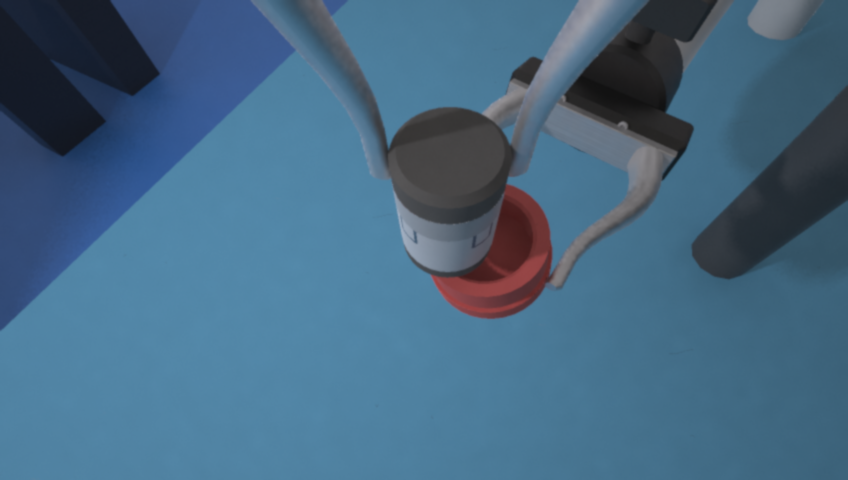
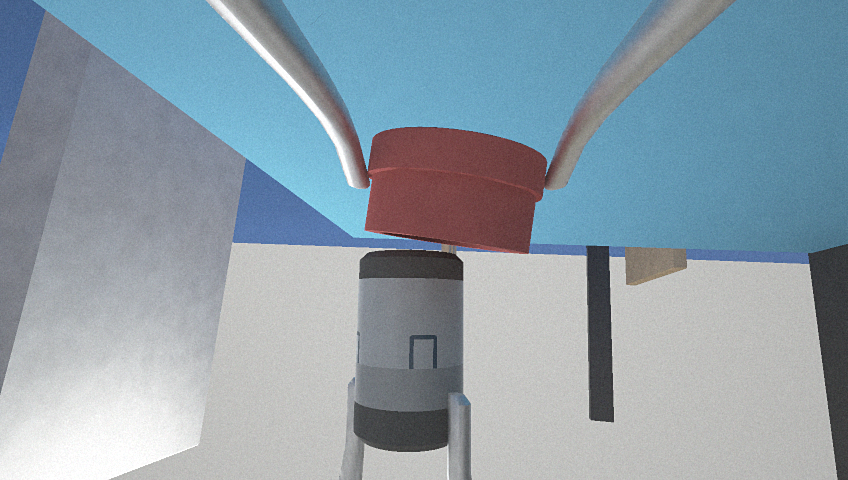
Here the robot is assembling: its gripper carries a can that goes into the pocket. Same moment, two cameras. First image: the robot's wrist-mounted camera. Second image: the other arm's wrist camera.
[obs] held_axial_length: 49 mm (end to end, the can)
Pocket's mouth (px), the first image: (484, 235)
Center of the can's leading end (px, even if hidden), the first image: (447, 238)
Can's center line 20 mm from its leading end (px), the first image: (448, 209)
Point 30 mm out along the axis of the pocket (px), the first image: (476, 192)
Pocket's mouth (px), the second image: (445, 242)
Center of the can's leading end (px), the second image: (411, 255)
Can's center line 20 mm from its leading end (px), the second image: (410, 325)
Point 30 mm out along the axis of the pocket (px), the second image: (429, 354)
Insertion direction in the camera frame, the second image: [0.15, -0.99, 0.04]
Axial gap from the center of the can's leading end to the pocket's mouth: 4.8 mm
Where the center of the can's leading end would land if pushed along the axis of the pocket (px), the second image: (414, 238)
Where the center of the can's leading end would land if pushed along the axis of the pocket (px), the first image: (449, 244)
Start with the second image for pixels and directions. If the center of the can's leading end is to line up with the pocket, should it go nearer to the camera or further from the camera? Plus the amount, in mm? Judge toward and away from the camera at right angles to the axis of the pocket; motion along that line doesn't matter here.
9.1 mm nearer
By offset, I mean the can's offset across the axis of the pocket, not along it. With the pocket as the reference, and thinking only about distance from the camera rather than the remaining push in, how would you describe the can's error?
Further from the camera than the target
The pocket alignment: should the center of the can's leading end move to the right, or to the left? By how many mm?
8.8 mm right
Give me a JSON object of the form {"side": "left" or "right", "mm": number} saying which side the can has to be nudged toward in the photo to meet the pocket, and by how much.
{"side": "right", "mm": 8.8}
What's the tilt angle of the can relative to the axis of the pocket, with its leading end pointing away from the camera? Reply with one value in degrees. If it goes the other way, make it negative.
6
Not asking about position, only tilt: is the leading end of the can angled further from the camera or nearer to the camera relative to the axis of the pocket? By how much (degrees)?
6 degrees further
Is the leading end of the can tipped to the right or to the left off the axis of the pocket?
Left
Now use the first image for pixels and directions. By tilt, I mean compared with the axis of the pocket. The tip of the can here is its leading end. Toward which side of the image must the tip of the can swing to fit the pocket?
Right
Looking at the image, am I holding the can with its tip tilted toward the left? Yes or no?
Yes
